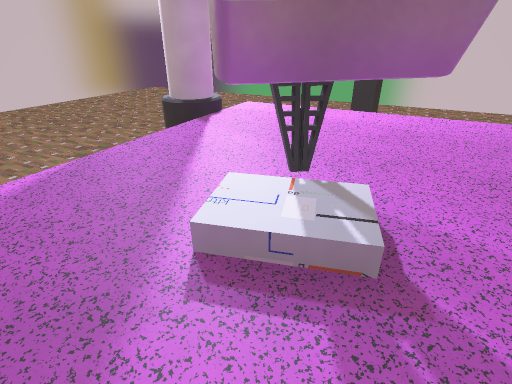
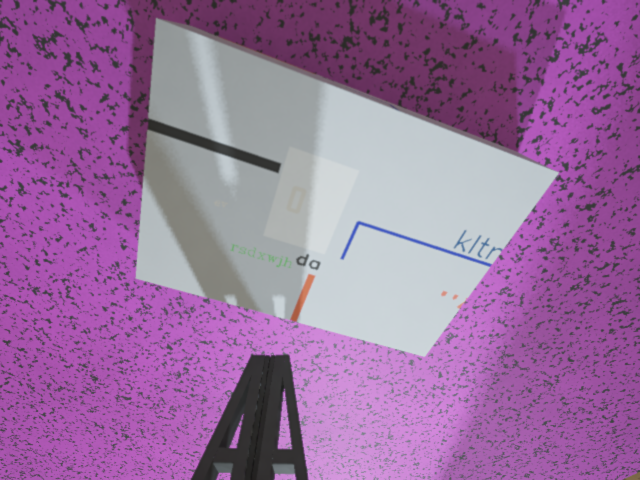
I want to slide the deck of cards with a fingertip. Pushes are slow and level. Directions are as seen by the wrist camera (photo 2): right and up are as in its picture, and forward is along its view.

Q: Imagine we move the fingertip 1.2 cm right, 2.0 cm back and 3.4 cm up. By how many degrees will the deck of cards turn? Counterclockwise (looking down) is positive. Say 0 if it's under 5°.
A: 0
